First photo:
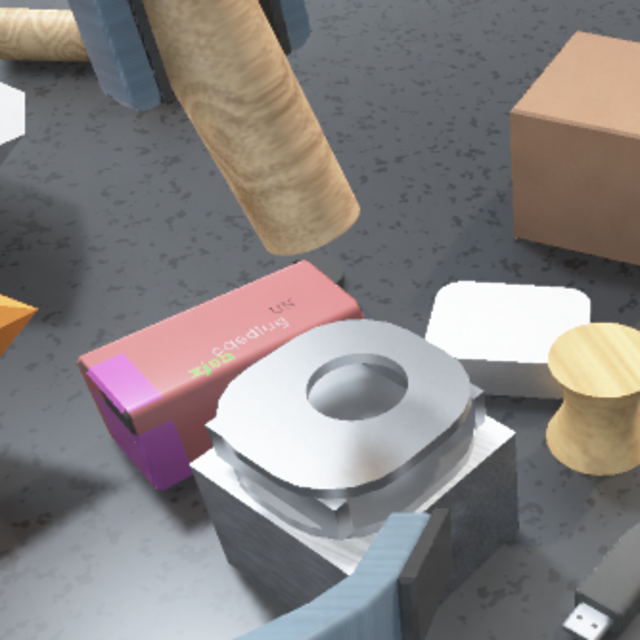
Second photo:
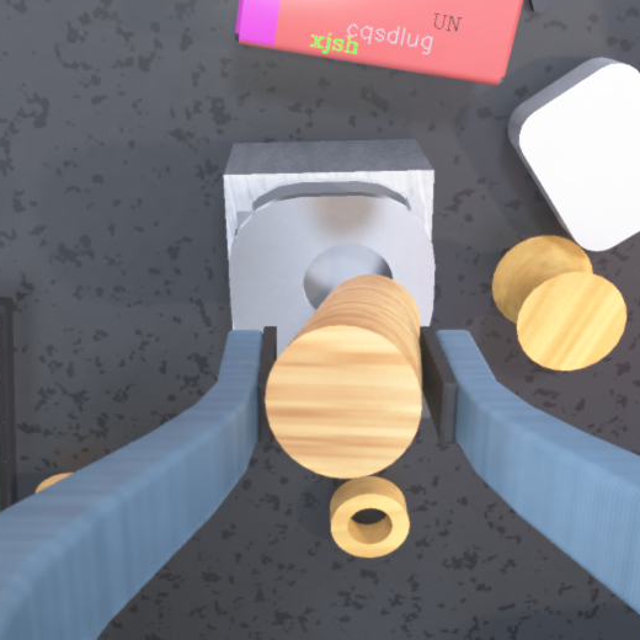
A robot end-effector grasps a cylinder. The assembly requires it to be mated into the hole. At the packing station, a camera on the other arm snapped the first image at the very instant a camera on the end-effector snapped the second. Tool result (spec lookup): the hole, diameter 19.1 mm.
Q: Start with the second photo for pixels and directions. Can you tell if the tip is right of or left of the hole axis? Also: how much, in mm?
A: 2.8 mm right
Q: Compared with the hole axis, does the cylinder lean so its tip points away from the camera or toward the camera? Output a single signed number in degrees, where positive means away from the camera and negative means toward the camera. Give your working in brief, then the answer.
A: Tip at (369, 324)
50 mm back along its center line: (343, 400)
If it were straight, that would be at (405, 510)
The difference has a component of 105.8 px toward the camera
At about 7.47 px/mm, that's 105.8 / 7.47 = 14.2 mm
Its rear end leans asin(14.2 / 50) = 16° that way, so its tip points away from the camera
Answer: 16
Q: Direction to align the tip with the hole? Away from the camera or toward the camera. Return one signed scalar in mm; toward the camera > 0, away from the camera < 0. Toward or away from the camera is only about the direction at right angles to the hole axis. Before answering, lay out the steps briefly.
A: The second photo: tip at (369, 324), hole at (348, 286)
The first photo: tip at (312, 225), hole at (357, 385)
Let g be the gap along the axis, d the offset away from the second photo's camera, and s the offset to the right in the second photo
s ≈ 2.8 mm
In the second photo it looks 7.0 mm out along the axis: 0.39 g + 0.92 d - 0.02 s = 7.0
In the first photo it looks 28.1 mm out along the axis: 0.75 g - 0.46 d + 0.48 s = 28.1
Solving: g = 32.0 mm, d = -5.9 mm
Answer: -5.9
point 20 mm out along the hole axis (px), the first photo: (341, 302)
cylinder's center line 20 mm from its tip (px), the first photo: (253, 117)
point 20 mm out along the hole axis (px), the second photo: (354, 326)
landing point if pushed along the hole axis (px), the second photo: (357, 258)
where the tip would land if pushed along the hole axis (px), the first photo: (341, 367)
